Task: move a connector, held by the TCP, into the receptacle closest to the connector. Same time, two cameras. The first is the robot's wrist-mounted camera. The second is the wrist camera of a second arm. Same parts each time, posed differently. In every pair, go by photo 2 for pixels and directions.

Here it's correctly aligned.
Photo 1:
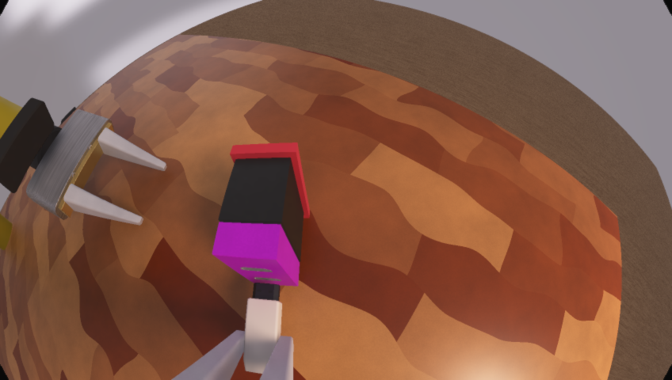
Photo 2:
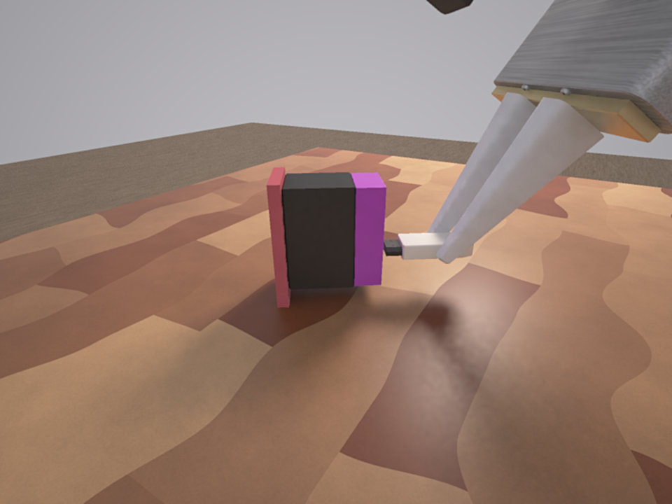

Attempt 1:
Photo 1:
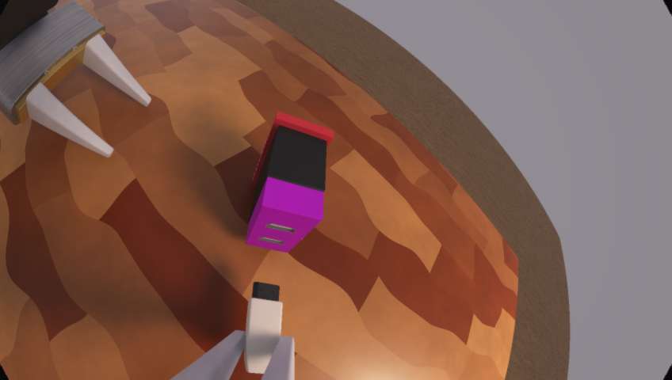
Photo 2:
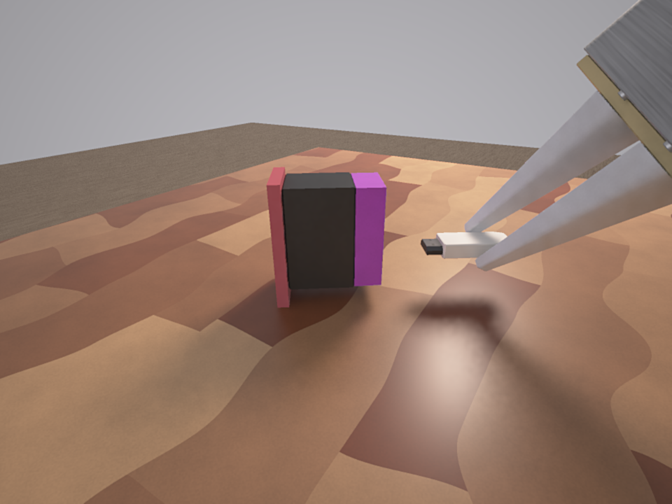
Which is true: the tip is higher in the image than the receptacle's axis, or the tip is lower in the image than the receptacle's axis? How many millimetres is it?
0 mm
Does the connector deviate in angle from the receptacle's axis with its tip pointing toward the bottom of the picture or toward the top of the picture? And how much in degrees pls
0°
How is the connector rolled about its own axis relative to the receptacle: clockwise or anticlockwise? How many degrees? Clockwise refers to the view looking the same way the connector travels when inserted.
0°
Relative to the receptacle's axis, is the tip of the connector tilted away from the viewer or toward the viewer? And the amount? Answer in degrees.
0°

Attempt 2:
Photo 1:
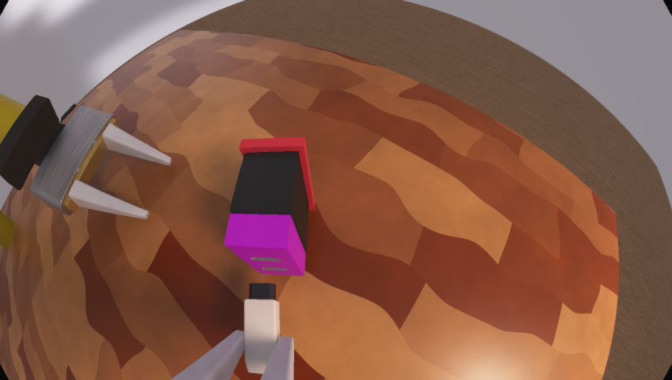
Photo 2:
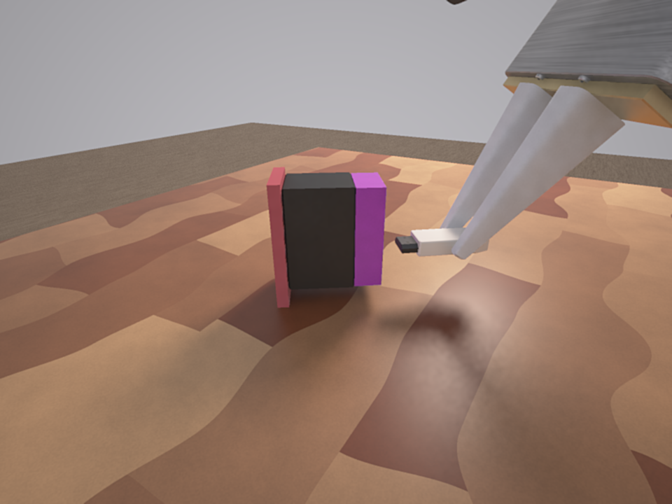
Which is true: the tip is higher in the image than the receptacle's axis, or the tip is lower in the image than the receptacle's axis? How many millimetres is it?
1 mm higher
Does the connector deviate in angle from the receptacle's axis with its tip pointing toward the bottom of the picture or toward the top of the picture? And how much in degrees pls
2° down
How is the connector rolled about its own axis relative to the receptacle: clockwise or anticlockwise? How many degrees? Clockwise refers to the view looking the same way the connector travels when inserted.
0°
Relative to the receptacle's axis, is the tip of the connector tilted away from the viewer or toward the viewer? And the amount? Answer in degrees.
4° toward
